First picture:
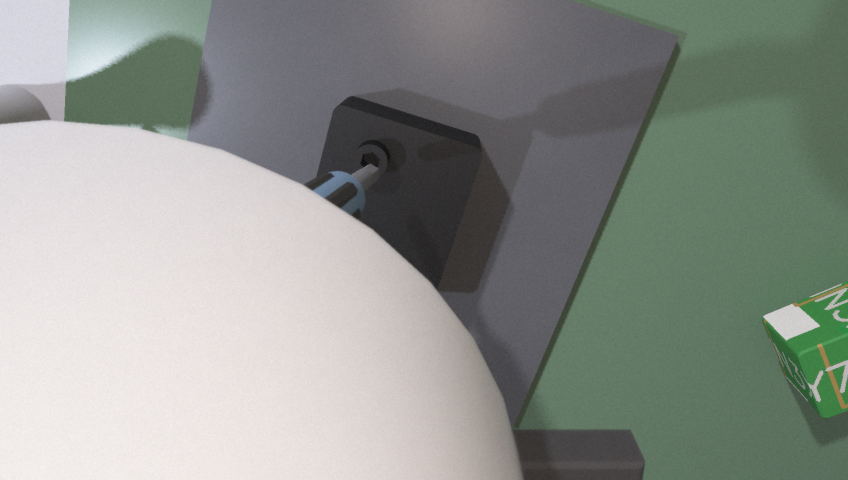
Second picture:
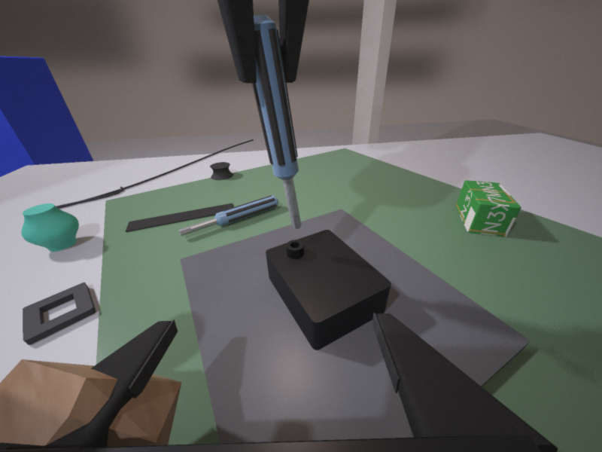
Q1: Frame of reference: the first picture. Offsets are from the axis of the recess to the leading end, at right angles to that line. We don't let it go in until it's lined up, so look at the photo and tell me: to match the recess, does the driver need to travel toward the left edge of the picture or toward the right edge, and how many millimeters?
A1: Toward the left edge, 2 mm

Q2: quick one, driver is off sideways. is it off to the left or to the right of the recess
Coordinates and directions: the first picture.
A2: to the right

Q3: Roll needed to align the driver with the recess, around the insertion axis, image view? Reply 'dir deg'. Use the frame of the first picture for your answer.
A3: cw 16.9

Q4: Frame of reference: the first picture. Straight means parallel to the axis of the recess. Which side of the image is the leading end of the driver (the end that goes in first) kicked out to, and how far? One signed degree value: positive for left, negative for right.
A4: -5.8°

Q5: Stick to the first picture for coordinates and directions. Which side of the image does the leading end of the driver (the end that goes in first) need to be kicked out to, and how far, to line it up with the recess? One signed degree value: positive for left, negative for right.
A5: 5.8°

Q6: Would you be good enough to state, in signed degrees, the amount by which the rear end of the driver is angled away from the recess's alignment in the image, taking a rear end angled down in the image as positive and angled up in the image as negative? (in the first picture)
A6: -3.9°

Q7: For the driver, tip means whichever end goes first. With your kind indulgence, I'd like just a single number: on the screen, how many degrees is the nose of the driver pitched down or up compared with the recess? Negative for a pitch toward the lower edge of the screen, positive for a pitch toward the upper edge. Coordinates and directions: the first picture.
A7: -3.9°
